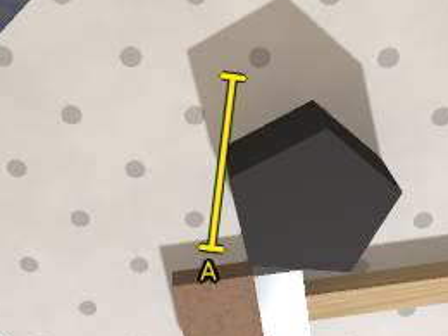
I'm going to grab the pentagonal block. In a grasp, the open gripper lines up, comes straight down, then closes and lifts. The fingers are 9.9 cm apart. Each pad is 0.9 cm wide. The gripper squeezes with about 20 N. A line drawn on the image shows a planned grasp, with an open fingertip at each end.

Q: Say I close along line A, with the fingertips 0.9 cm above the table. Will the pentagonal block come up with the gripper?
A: No.
